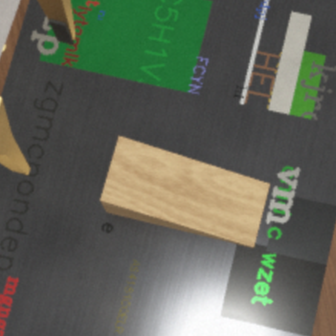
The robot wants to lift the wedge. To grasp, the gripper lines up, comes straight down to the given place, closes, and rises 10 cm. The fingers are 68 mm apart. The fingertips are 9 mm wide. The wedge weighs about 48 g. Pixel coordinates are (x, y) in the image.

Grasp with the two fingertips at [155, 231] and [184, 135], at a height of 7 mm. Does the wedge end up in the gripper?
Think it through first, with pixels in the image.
Way in: clear.
The fingers overlap it by 16 mm from their tips.
Width at the pads: 44 mm
Once gripped, the pads press on it head-on.
Weight: about 48 g
Center of mass: [166, 189], 0 mm horizontally from the middle of where it's gripped
The pads can hold that.
Answer: Yes.
